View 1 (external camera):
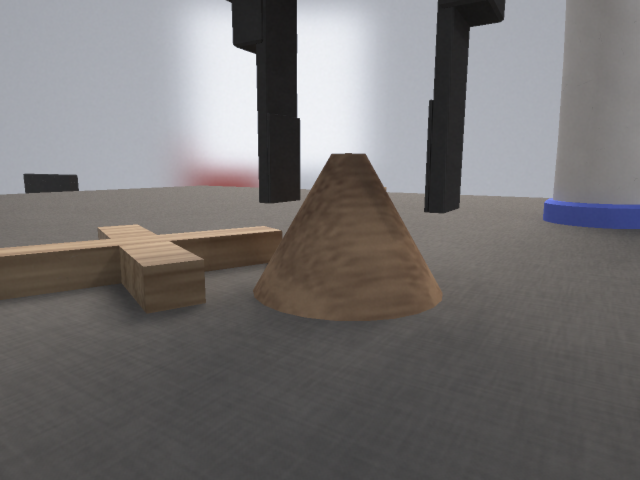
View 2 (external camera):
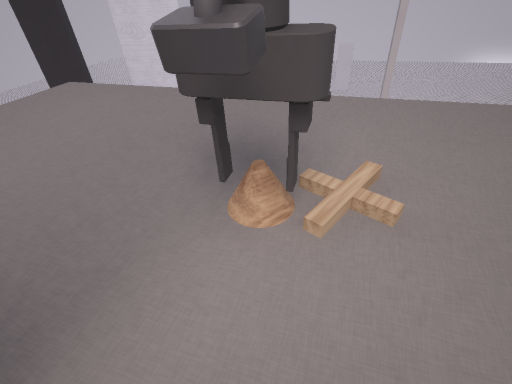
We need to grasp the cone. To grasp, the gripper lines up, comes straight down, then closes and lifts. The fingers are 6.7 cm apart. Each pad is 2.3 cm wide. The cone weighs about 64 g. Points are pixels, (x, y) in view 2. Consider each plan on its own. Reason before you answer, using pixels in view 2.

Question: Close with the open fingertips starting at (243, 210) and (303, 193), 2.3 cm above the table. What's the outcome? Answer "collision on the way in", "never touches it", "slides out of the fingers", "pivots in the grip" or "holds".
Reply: Way in: clear.
The fingers overlap it by 1.4 cm from their tips.
They meet a corner or a slope.
That's too steep for friction to hold.
Answer: slides out of the fingers

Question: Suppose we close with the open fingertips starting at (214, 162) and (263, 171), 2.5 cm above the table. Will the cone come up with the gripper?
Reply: Way in: a finger hits the cone at (263, 171).
Answer: No
